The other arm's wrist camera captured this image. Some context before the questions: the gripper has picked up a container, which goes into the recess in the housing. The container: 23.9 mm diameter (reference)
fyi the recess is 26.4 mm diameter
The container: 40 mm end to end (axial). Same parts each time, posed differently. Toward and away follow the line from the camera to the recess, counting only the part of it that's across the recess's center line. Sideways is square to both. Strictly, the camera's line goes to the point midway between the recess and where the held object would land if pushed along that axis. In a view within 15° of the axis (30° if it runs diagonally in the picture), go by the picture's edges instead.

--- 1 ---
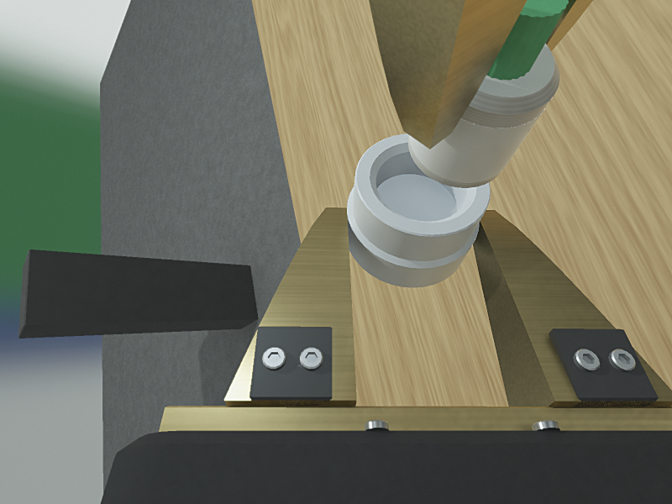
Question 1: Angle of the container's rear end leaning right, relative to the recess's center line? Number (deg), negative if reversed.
3

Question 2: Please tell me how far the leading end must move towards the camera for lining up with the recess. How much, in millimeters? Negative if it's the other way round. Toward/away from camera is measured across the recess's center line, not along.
-3.4

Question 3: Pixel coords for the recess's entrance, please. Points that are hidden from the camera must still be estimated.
(422, 179)

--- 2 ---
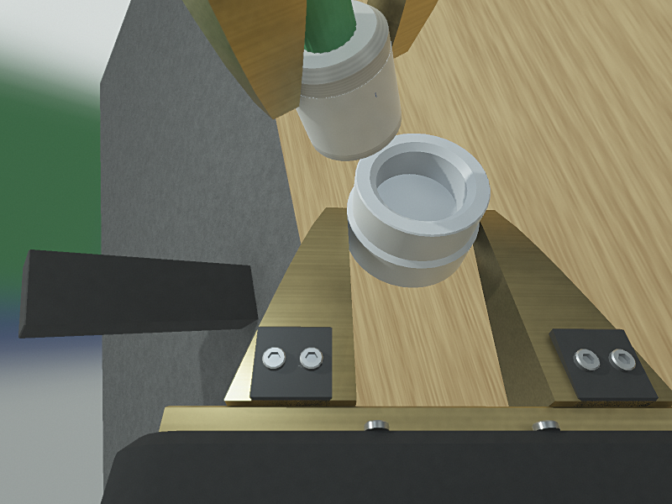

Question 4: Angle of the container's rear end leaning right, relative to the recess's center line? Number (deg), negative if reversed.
-15

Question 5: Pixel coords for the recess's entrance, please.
(422, 179)

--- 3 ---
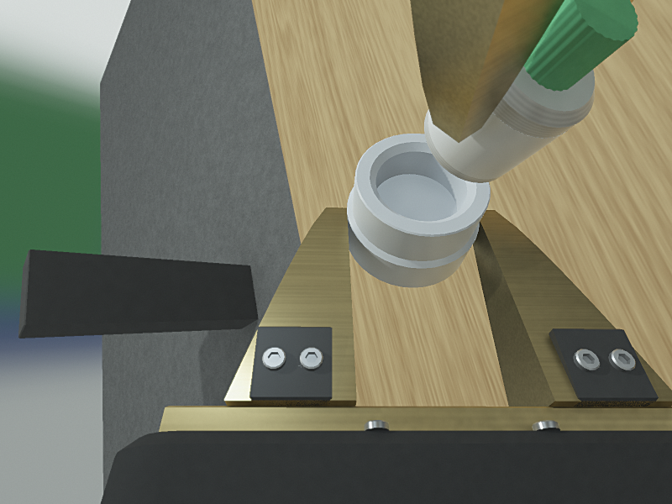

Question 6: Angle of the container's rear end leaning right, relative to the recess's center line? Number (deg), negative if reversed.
18

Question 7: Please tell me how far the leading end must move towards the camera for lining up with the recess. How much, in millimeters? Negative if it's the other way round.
-1.1

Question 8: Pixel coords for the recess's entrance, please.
(422, 179)

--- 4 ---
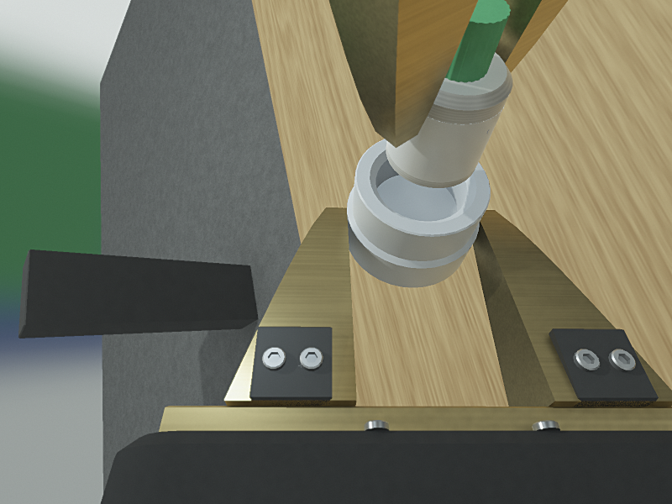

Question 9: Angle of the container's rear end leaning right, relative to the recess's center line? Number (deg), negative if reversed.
0

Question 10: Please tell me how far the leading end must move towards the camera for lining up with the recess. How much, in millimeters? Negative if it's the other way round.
0.0

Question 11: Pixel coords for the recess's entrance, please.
(422, 179)

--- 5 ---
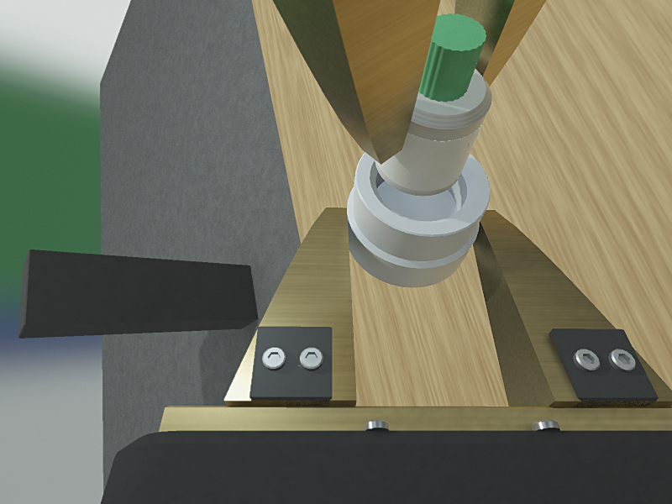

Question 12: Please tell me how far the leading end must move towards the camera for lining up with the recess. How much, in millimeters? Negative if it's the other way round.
1.4

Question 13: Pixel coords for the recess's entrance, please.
(422, 179)

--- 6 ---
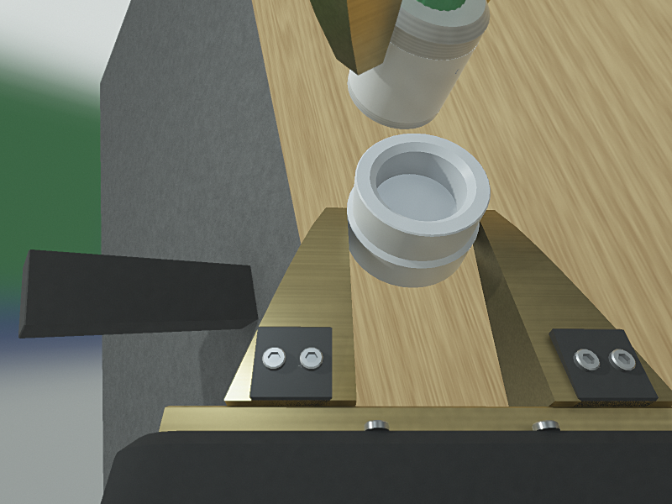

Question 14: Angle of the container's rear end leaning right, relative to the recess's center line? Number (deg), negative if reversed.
10

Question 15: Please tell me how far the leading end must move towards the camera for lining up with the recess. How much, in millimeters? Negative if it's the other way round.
4.9

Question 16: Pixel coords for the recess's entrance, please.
(422, 179)

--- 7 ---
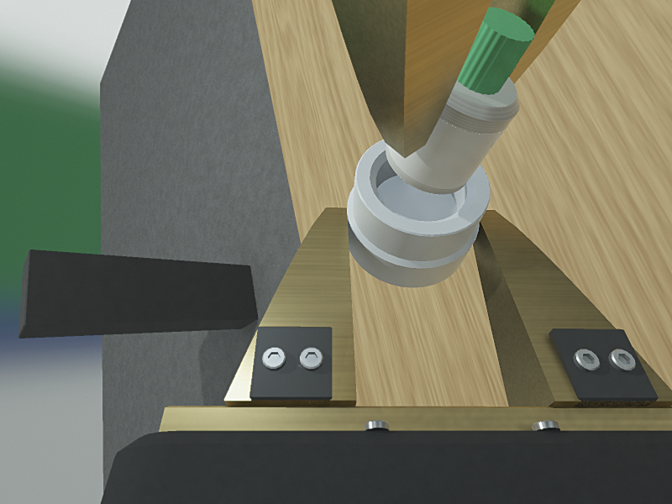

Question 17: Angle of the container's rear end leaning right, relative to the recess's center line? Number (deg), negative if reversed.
11

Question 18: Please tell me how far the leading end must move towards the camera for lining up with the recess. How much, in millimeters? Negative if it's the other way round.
0.5

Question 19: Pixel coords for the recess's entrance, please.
(422, 179)
